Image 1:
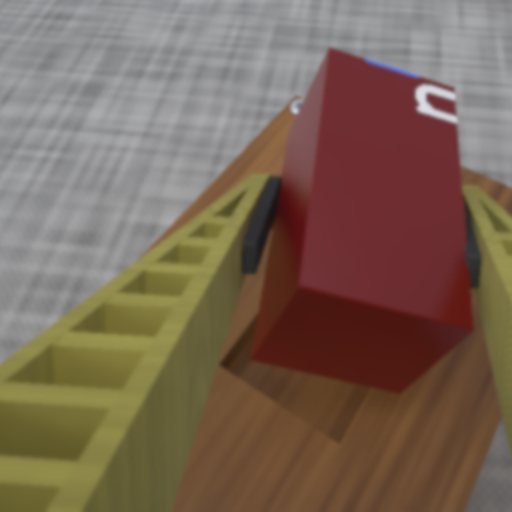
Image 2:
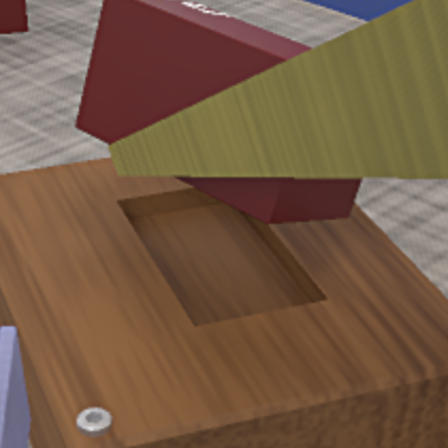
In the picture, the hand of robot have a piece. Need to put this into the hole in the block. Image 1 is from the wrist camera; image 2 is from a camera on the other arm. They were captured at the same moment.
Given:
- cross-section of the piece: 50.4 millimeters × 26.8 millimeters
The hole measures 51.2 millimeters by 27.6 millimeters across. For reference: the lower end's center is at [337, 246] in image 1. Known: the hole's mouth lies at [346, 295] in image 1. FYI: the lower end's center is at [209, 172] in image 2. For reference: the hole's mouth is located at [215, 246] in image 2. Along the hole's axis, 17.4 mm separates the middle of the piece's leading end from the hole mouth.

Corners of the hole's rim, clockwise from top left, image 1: [351, 187], [455, 237], [339, 444], [218, 364]
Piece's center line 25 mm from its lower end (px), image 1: [387, 173]
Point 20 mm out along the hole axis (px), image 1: [347, 240]
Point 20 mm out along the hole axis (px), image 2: [217, 157]
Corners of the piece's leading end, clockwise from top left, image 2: [74, 127], [162, 130], [348, 218], [268, 225]
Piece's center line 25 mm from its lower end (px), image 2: [246, 43]
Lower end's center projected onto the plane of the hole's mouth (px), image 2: [208, 249]
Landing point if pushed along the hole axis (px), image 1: [337, 294]
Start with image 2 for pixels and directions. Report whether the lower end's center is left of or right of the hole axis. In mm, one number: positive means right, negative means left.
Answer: -1
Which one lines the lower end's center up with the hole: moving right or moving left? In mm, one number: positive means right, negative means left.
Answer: 1
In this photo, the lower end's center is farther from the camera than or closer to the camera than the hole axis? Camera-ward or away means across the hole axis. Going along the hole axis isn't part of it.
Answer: Closer
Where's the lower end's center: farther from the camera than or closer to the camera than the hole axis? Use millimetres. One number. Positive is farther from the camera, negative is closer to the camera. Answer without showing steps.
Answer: -1
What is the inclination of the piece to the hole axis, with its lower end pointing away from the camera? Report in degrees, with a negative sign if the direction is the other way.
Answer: -14
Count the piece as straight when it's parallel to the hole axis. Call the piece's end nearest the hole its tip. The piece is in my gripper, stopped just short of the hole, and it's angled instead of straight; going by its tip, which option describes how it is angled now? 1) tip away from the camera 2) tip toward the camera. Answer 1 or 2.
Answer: 2
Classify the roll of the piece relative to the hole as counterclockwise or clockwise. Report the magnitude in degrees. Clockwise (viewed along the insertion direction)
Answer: Counterclockwise, 27°
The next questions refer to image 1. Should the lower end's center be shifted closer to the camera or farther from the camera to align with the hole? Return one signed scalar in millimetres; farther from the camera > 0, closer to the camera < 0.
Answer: 0
